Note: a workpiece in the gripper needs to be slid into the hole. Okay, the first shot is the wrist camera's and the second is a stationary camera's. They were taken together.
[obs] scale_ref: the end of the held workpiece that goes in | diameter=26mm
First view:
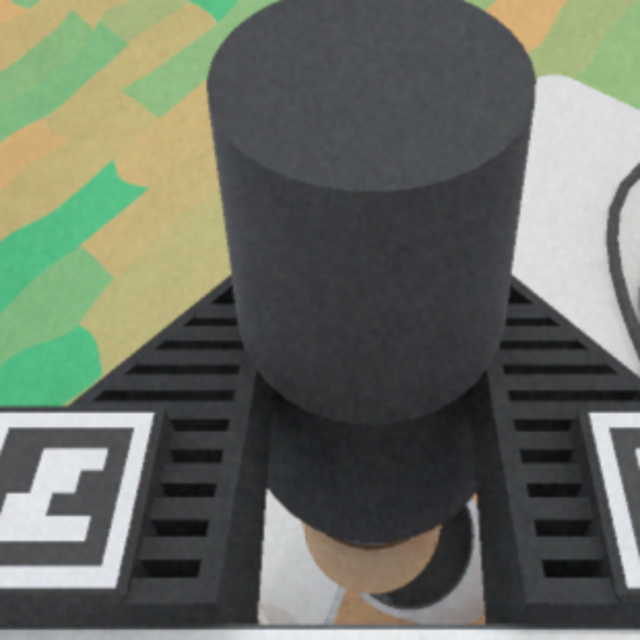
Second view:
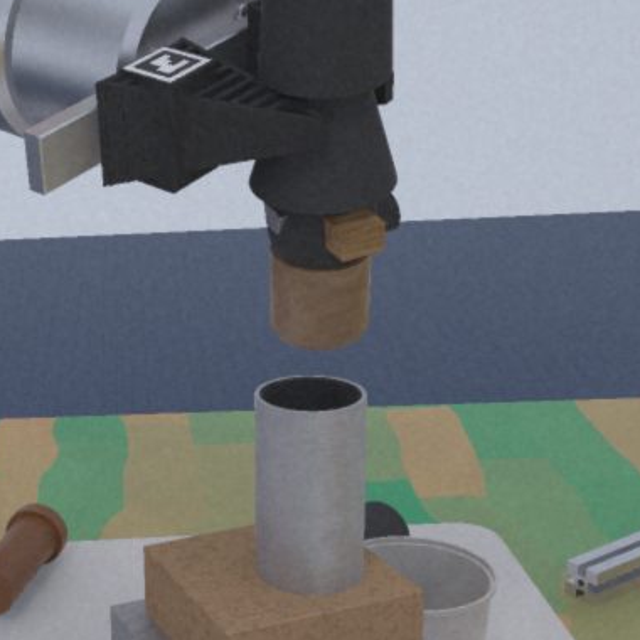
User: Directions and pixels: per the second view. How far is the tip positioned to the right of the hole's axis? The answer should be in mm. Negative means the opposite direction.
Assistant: 2.1

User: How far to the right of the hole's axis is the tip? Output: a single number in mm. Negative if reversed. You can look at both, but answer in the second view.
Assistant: 2.1

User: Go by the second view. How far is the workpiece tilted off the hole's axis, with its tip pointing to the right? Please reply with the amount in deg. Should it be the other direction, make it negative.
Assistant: -1

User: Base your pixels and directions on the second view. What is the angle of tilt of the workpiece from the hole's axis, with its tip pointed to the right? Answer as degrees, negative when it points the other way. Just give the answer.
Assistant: -1

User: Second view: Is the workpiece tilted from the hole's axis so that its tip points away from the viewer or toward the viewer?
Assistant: away

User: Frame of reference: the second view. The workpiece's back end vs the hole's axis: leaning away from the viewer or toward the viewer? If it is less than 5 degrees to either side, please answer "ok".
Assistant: toward

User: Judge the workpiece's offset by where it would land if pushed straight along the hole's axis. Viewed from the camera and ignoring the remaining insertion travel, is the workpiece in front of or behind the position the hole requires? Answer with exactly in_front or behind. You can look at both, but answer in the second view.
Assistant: behind

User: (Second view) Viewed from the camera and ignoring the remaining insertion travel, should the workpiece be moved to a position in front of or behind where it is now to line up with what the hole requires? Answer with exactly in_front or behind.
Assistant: in_front
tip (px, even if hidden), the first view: (371, 518)
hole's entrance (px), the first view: (408, 532)
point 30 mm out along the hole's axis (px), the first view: (377, 507)
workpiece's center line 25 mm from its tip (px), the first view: (371, 464)
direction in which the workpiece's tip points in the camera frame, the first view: [0.00, 0.72, 0.70]
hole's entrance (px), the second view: (310, 393)
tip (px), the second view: (318, 324)
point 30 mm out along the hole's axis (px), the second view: (311, 289)
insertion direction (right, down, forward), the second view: [0.07, 0.94, 0.32]
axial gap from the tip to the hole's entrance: 19.2 mm
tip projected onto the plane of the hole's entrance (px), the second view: (318, 390)
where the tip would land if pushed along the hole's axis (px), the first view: (391, 533)
